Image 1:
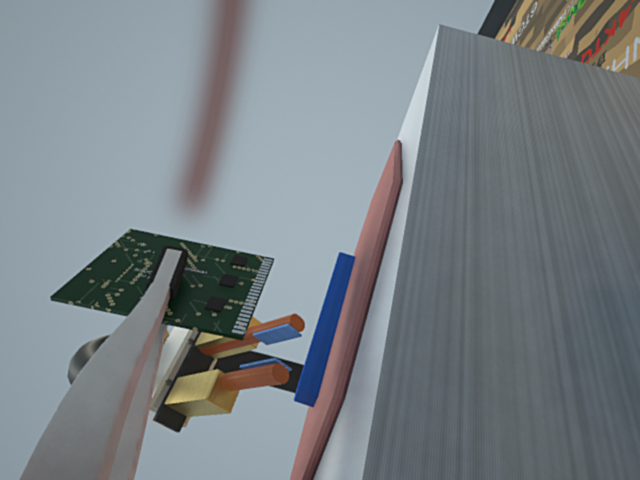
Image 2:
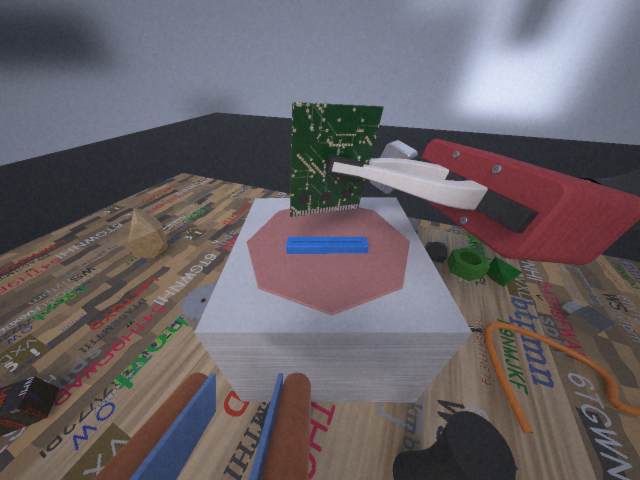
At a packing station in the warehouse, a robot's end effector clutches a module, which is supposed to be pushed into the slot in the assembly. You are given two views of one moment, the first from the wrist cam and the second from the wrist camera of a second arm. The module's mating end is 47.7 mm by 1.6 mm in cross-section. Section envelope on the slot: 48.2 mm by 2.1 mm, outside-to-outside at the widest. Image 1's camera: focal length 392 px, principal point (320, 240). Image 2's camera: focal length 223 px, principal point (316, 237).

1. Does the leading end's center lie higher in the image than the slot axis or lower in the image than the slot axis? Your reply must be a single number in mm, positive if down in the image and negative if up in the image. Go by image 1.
-2.3

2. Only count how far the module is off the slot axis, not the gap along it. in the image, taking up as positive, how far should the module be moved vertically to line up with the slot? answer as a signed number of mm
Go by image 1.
-2.3 mm
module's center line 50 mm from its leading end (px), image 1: (126, 265)
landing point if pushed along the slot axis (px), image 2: (325, 238)
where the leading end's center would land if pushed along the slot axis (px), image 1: (320, 312)

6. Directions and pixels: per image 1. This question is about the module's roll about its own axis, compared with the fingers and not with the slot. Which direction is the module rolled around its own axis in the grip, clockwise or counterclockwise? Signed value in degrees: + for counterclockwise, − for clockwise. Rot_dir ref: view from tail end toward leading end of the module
+11

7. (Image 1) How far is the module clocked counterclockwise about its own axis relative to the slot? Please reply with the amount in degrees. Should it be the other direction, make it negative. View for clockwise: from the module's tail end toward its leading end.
+20

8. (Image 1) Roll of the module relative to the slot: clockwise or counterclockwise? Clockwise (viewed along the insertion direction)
counterclockwise
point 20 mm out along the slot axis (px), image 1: (266, 302)
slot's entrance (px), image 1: (318, 318)
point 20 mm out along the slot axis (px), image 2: (327, 217)
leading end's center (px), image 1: (261, 293)

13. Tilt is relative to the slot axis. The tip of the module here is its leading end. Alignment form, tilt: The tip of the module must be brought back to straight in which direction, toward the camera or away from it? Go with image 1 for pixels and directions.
The tip must be brought back 2° toward the camera.

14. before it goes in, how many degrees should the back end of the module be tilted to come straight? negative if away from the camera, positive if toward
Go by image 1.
-2°
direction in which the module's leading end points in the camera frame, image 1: [0.98, 0.20, 0.00]
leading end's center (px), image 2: (325, 212)

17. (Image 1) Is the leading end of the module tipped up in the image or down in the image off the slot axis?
up
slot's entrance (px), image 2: (327, 241)
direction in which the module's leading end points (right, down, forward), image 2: [-0.09, 0.76, 0.64]

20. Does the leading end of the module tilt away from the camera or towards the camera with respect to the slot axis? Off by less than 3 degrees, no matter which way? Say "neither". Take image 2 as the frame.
neither

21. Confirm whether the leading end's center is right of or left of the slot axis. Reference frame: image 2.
left

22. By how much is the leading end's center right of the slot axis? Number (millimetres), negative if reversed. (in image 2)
-1.3
